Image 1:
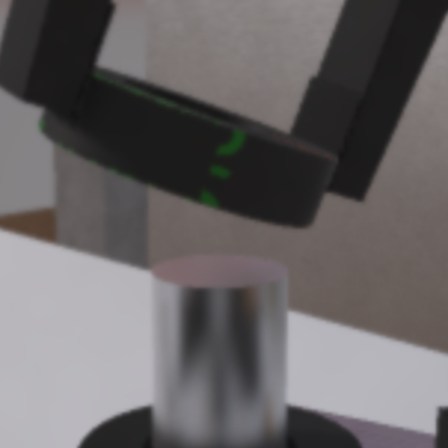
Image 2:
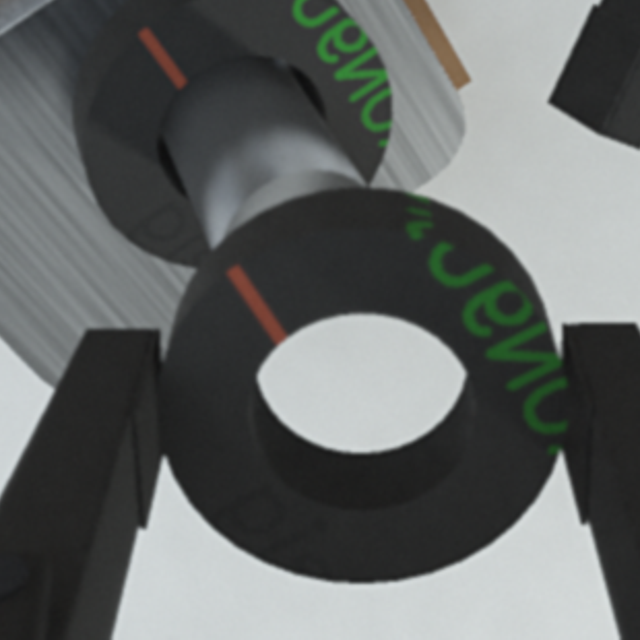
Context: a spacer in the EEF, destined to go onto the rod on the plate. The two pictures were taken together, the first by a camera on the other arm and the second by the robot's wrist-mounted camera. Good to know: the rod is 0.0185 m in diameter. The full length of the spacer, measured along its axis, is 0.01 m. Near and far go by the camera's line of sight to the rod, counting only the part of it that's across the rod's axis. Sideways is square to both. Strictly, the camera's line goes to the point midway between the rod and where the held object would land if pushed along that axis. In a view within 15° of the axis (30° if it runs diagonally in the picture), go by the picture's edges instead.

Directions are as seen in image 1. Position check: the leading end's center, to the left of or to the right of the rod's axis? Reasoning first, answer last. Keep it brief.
Leading end at (175, 174), rod at (219, 270)
Gap along the axis ≈ 12.3 mm
Pushed straight on, it lands at (176, 261)
Its miss has a component of 42.2 px to the left
Scale that way ≈ 7.29 px/mm
Offset = 42.2 / 7.29 = 5.8 mm
Final answer: left
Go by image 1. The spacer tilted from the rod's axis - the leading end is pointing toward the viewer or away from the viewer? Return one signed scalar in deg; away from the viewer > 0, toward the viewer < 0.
-2
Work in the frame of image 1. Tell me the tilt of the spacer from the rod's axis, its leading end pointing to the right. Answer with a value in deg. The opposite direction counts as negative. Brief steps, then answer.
Leading end at (175, 174)
10 mm back along its center line: (200, 106)
If it were straight, that would be at (174, 102)
The difference has a component of 25.5 px to the right
At about 7.35 px/mm, that's 25.5 / 7.35 = 3.5 mm
Its rear end leans asin(3.5 / 10) = 20° that way, so its leading end points to the left
Final answer: -20
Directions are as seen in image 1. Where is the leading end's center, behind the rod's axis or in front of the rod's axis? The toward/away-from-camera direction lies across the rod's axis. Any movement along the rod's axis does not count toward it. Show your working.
Image 1: leading end at (175, 174), rod at (219, 270)
Image 2: leading end at (361, 361), rod at (303, 244)
Let g be the gap along the axis, d the offset away from image 1's camera, and s the offset to the right in image 1
s ≈ -5.8 mm
In image 1 it looks 13.1 mm out along the axis: 0.97 g + 0.24 d = 13.1
In image 2 it looks -0.6 mm across the axis (right is positive): -0.79 d - 0.61 s = -0.6
Solving: g = 12.2 mm, d = 5.2 mm
Final answer: behind
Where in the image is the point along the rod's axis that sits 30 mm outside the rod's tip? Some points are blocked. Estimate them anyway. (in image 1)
(217, 45)
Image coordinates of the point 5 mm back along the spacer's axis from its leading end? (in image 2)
(361, 388)
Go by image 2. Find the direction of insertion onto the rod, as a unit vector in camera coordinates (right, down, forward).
[-0.32, -0.43, 0.84]
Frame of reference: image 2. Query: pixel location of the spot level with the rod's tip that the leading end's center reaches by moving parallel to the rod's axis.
(325, 295)
